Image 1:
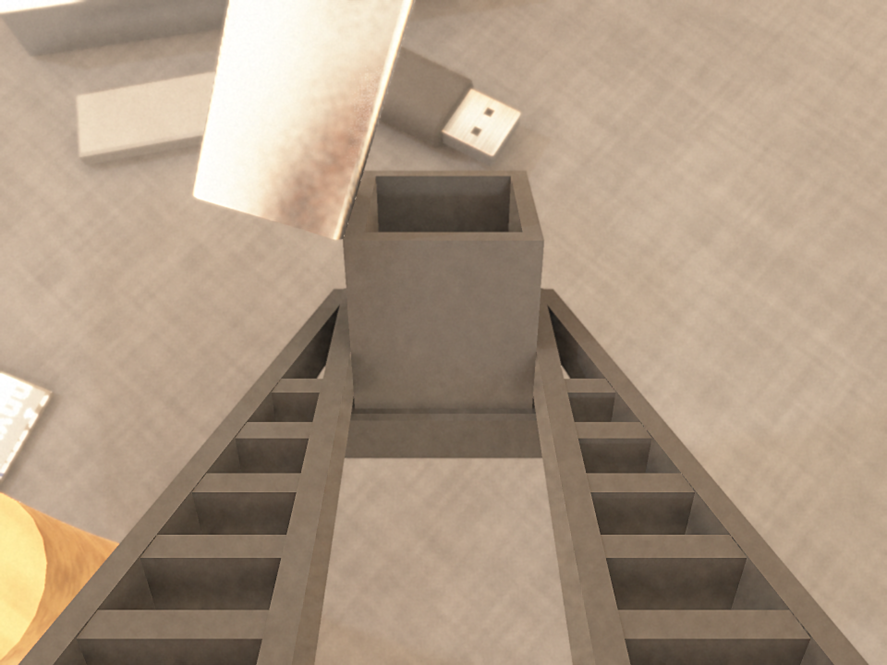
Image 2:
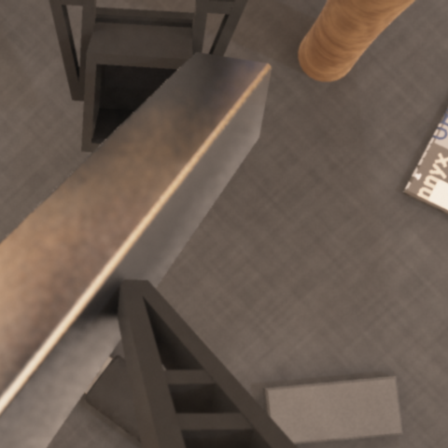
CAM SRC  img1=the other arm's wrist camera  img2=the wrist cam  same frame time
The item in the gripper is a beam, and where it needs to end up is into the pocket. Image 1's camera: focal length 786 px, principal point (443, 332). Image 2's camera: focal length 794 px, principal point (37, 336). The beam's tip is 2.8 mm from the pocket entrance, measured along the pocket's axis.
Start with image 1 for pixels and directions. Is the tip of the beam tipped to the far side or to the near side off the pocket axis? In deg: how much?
0 degrees
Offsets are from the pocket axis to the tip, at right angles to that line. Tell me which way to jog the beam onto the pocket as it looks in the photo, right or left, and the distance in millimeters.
Right, 17.4 millimeters
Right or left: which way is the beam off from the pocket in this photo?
It's off to the left.
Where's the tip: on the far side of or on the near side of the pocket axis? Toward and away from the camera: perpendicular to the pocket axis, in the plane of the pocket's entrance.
near side
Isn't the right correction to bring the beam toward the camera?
No
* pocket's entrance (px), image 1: (443, 201)
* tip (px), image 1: (280, 192)
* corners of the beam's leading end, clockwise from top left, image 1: (224, 149), (355, 190), (342, 242), (189, 195)
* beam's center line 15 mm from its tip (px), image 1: (315, 50)
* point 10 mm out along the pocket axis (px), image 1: (443, 111)
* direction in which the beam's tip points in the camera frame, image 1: [-0.32, 0.82, 0.46]
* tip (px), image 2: (225, 97)
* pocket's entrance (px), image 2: (134, 107)
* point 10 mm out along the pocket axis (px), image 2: (132, 126)
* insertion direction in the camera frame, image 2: [0.14, -0.59, 0.79]
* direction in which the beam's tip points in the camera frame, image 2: [0.46, -0.56, 0.69]
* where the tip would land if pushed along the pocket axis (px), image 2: (225, 92)
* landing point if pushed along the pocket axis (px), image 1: (282, 217)
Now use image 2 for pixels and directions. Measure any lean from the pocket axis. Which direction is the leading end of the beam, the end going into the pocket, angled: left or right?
right
